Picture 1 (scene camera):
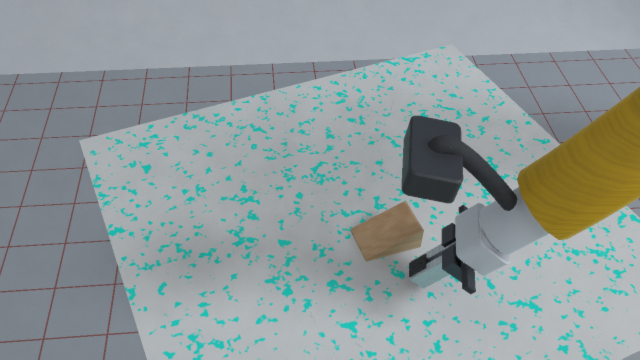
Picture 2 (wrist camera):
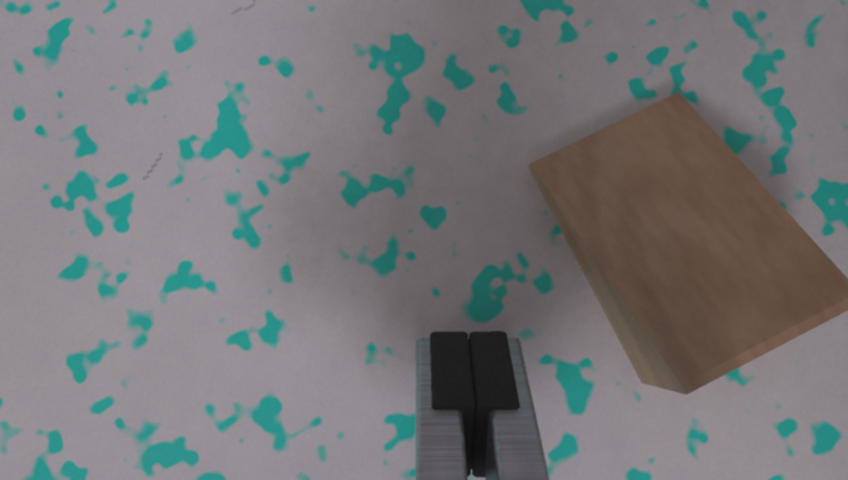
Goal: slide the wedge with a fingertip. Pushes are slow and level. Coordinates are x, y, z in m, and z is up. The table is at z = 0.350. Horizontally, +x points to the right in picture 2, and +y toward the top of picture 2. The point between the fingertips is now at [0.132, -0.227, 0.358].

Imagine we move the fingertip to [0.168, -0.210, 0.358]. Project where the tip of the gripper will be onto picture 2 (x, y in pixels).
[636, 285]

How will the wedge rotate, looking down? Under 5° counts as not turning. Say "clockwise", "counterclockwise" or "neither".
neither
